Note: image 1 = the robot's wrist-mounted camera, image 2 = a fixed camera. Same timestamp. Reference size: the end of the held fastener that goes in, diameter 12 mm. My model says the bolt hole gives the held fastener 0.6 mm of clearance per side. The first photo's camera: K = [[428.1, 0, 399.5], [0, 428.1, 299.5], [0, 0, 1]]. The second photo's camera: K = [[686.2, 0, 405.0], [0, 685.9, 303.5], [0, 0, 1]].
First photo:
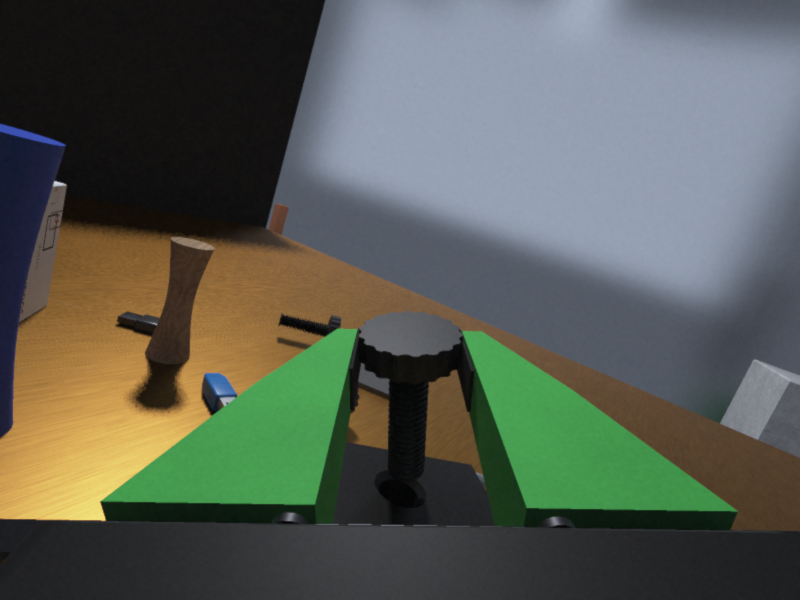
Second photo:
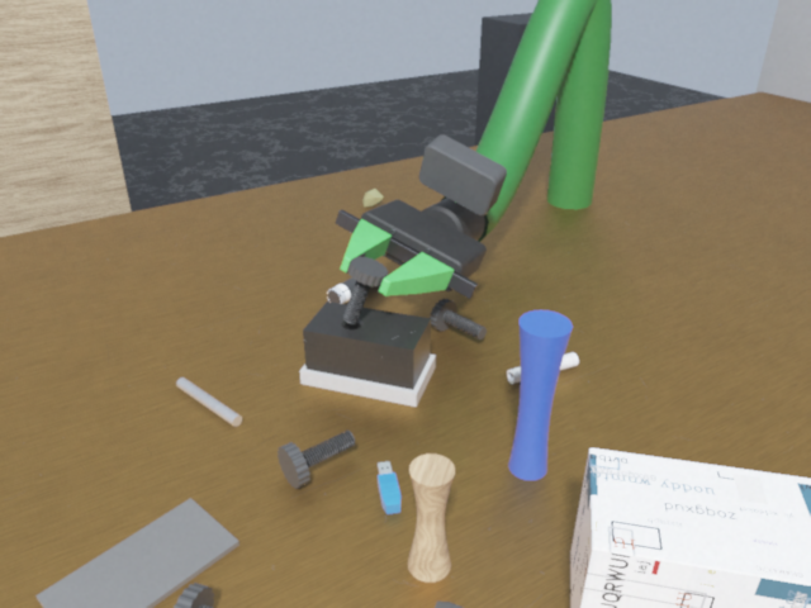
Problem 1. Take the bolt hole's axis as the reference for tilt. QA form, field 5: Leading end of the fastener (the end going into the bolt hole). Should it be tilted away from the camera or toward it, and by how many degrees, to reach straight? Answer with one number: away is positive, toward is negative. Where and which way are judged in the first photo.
-13°

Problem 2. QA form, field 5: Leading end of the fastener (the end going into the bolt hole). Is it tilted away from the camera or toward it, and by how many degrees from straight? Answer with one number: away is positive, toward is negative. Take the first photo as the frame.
13°

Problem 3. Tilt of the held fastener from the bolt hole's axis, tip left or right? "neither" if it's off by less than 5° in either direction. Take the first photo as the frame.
Right

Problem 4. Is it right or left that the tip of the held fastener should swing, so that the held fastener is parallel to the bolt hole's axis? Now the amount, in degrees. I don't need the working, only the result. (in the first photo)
Left, 14°

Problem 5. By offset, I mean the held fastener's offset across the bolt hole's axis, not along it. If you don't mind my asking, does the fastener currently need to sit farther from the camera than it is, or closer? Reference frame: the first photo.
closer

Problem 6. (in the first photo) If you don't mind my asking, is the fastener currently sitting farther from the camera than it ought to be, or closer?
farther
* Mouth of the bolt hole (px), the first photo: (400, 488)
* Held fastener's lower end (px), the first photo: (405, 469)
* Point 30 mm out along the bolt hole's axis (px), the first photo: (431, 403)
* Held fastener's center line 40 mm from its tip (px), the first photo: (409, 358)
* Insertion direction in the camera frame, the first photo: [-0.31, 0.93, 0.20]
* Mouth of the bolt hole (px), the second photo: (352, 323)
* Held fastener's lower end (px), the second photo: (350, 319)
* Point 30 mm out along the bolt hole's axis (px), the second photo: (351, 290)
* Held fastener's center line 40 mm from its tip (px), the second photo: (366, 276)
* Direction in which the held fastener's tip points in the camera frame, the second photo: [-0.33, 0.82, 0.47]
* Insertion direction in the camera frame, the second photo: [0.00, 0.87, 0.50]
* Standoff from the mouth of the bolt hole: 0.52 cm
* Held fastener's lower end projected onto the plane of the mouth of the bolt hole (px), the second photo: (350, 325)
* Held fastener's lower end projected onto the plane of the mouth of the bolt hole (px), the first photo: (400, 482)

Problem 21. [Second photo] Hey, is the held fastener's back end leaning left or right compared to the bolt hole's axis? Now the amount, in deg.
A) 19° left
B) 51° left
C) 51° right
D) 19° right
D
